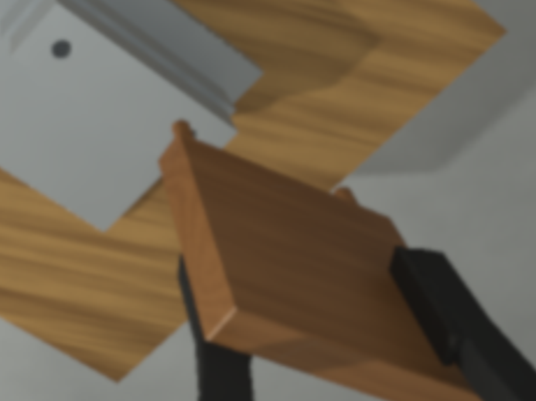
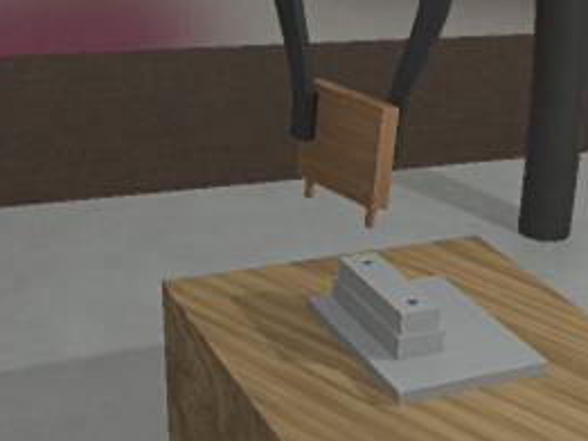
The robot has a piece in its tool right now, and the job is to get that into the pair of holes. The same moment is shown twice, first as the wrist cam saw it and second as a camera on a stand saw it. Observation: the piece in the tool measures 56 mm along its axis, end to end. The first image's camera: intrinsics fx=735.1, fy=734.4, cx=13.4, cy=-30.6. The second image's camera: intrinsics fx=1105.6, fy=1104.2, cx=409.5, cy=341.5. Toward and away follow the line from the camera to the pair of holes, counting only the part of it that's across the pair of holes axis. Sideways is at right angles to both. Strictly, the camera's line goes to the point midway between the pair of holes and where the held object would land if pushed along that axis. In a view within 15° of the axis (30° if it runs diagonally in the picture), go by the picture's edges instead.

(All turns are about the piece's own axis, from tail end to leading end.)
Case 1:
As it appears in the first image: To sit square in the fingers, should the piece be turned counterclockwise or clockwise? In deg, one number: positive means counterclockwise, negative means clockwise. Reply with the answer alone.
26
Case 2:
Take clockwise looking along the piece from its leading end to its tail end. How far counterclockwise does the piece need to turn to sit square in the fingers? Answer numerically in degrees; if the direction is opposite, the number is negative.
-26
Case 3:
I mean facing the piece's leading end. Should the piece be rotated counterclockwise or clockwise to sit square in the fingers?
Clockwise
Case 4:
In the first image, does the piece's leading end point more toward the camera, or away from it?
Away
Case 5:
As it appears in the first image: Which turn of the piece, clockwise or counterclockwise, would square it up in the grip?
Counterclockwise
